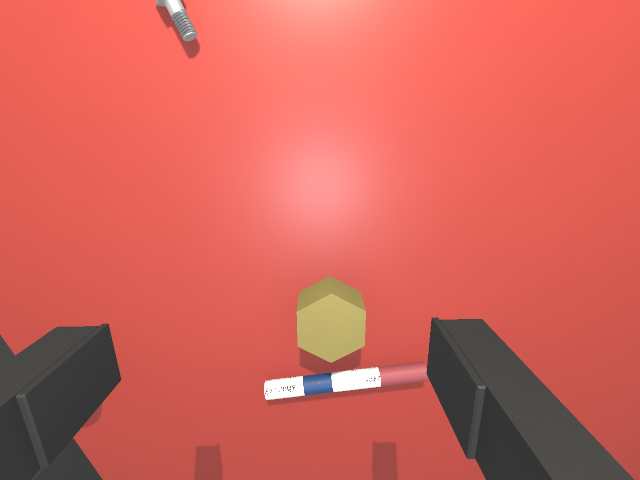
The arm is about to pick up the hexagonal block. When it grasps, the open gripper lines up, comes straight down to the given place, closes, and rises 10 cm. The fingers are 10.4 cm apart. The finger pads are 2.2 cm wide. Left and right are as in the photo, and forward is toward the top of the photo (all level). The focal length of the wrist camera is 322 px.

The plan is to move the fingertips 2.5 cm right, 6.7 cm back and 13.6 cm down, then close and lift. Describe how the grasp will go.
It's held firmly, and lifts cleanly.

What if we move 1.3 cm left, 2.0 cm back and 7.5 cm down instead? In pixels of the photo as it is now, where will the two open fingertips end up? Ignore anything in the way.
(177, 301) and (358, 298)

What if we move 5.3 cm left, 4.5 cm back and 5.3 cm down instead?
(90, 363) and (286, 359)

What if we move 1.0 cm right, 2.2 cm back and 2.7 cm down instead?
(185, 358) and (426, 353)
